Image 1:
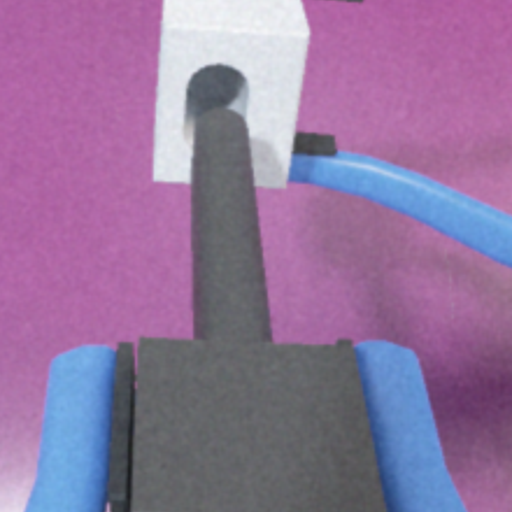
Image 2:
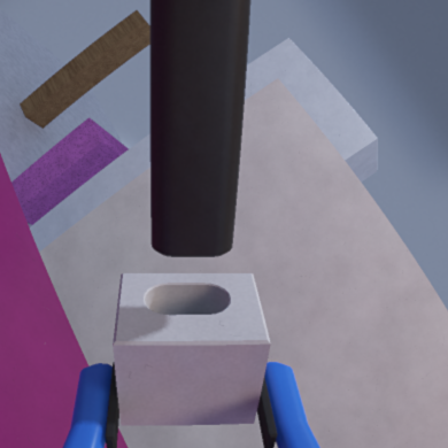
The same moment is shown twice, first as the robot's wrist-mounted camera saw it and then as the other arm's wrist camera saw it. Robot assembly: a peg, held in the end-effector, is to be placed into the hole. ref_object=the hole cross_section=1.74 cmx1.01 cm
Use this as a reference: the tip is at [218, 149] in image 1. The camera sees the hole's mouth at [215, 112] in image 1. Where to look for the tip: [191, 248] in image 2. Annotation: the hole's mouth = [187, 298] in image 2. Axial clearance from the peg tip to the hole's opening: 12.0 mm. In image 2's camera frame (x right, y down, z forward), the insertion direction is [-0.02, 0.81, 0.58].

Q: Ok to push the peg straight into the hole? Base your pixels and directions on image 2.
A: Yes. It's lined up and straight, so guide it straight in.
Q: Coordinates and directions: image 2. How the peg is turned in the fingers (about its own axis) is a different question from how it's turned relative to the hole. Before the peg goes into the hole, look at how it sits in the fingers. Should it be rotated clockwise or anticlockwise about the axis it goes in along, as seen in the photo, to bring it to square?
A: It should be rotated anticlockwise.
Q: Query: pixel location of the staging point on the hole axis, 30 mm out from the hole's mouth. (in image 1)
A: [222, 221]
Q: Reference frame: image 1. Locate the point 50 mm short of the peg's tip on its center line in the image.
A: [234, 388]
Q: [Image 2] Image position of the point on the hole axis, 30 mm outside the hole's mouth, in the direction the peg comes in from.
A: [192, 160]
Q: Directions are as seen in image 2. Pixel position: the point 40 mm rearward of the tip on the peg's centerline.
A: [199, 32]
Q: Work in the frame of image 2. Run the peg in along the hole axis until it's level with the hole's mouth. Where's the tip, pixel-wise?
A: [189, 298]
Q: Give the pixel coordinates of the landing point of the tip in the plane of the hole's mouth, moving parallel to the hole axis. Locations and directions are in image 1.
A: [216, 110]
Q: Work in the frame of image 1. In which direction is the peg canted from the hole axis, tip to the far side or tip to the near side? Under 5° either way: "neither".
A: neither
